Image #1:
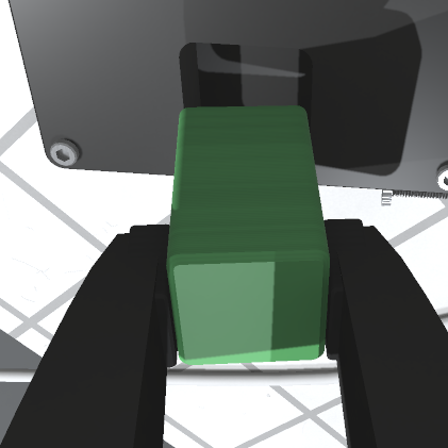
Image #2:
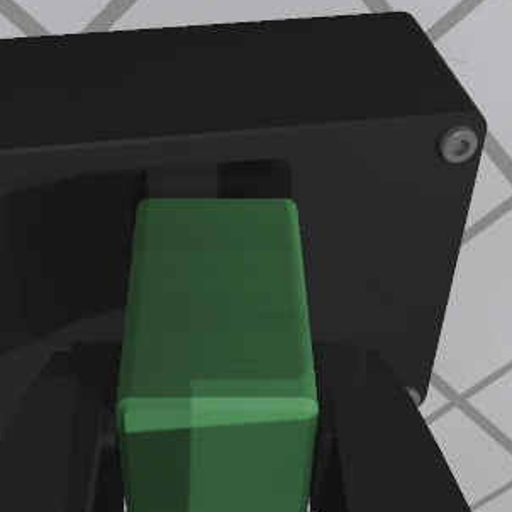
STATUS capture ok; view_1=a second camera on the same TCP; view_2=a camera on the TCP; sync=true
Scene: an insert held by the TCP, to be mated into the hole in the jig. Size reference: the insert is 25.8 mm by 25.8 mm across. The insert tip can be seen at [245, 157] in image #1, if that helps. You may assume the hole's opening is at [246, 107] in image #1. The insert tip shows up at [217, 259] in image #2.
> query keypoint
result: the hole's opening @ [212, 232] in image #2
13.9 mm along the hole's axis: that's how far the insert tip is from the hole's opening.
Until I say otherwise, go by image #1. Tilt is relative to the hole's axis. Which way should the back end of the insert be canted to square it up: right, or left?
It should be canted left.
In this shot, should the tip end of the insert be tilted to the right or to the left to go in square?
It should be tilted to the right.
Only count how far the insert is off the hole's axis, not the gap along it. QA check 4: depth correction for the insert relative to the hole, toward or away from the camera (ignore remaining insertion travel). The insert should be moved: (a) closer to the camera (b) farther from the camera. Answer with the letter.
a
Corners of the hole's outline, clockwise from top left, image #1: [177, 41], [313, 49], [309, 166], [188, 158]
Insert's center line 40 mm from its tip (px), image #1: [249, 284]
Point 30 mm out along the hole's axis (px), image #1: [225, 182]
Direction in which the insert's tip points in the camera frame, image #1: [-0.08, -0.68, 0.73]
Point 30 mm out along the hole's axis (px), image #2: [241, 341]
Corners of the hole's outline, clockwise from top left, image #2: [129, 171], [293, 156], [285, 286], [138, 301]
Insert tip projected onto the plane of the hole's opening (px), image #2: [204, 213]
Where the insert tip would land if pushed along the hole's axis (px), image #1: [253, 125]
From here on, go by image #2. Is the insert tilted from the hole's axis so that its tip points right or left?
Right
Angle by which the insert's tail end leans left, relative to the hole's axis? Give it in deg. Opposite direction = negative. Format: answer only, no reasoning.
+9
